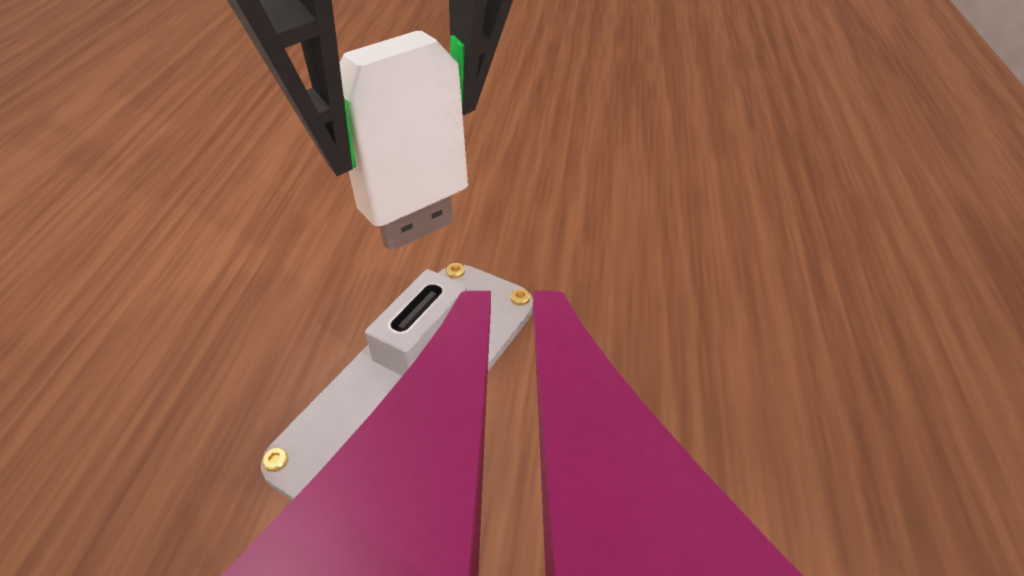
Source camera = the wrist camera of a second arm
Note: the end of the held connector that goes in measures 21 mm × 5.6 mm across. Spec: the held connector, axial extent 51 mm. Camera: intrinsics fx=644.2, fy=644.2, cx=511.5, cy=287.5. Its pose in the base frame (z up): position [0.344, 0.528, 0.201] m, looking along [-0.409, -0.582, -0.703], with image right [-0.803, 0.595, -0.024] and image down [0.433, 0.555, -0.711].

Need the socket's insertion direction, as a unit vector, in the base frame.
[0.00, 0.00, -1.00]
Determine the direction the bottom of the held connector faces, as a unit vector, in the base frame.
[0.01, 0.00, -1.00]
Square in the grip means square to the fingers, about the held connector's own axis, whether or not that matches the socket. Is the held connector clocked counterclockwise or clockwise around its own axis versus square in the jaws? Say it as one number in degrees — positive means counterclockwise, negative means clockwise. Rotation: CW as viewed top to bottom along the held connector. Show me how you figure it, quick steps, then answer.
Across its bottom, its midline runs from [384, 247] to [451, 216]
Square in the fingers, that would run from [385, 247] to [451, 216]
So it's rolled about 0°
Answer: 0
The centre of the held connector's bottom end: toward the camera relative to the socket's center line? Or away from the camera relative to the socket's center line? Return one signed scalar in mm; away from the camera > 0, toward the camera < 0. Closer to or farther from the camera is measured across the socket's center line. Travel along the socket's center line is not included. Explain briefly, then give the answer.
Bottom at [418, 231], socket at [417, 307]
Gap along the axis ≈ 30.5 mm
Pushed straight in, it lands at [431, 309]
Its miss has a component of 4.2 px toward the camera
Scale that way ≈ 2.35 px/mm
Offset = 4.2 / 2.35 = 1.8 mm
Answer: -1.8
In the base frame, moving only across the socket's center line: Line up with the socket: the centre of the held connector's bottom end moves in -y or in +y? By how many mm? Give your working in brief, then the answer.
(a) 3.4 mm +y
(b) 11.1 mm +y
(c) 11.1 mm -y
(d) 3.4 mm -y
Move right ≈ -4.2 mm, along [-0.91, 0.41, 0.00]
Move away from the camera ≈ 1.8 mm, along [-0.41, -0.91, 0.00]
y: -4.2 × 0.41 + 1.8 × -0.91 = -3.4 mm
Answer: d
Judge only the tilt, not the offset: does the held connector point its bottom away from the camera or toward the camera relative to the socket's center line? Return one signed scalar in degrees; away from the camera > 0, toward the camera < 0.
0
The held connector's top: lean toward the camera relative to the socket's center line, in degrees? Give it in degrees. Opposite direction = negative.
0
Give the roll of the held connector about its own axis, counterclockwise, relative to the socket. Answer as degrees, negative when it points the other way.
-22
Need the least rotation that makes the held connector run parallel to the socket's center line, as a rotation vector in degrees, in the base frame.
[0, 1, 0]
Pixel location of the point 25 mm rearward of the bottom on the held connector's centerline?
[406, 151]
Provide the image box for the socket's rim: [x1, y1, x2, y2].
[390, 284, 442, 331]
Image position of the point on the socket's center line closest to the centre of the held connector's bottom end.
[402, 229]
